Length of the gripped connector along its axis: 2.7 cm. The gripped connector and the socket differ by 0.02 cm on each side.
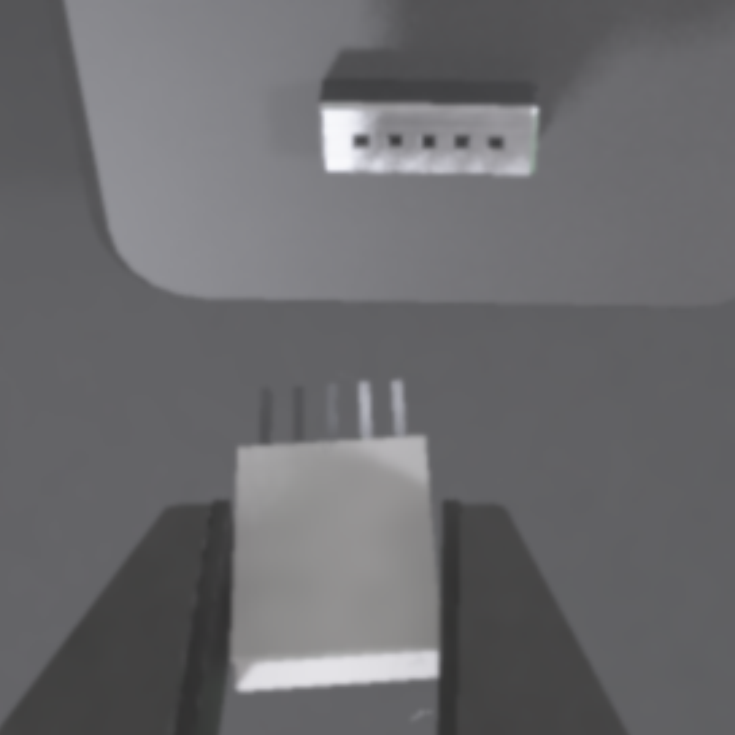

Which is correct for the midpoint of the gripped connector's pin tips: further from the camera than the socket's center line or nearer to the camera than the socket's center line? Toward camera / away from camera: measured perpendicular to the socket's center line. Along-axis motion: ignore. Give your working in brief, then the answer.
Leading end at (331, 387), socket at (428, 142)
Gap along the axis ≈ 11.3 mm
Pushed straight in, it lands at (340, 293)
Its miss has a component of 156.6 px further from the camera
Scale that way ≈ 10.09 px/mm
Offset = 156.6 / 10.09 = 15.5 mm
=> Further
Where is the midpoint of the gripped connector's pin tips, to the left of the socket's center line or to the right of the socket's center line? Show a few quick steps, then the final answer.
Leading end at (331, 387), socket at (428, 142)
Gap along the axis ≈ 11.3 mm
Pushed straight in, it lands at (340, 293)
Its miss has a component of 76.3 px to the left
Scale that way ≈ 12.65 px/mm
Offset = 76.3 / 12.65 = 6.0 mm
=> Left
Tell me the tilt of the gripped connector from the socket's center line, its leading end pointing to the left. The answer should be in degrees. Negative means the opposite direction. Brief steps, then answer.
Leading end at (331, 387)
20 mm back along its center line: (336, 590)
If it were straight, that would be at (311, 590)
The difference has a component of 24.7 px to the right
At about 14.63 px/mm, that's 24.7 / 14.63 = 1.7 mm
Its back end leans asin(1.7 / 20) = 5° that way, so its leading end points to the left
=> 5
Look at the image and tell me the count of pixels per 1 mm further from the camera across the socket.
11.1
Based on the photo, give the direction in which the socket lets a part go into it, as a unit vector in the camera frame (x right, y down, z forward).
[0.00, -0.73, 0.69]
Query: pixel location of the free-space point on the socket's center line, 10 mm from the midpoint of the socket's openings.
(424, 224)
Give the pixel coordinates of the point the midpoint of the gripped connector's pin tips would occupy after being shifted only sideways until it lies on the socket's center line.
(424, 236)
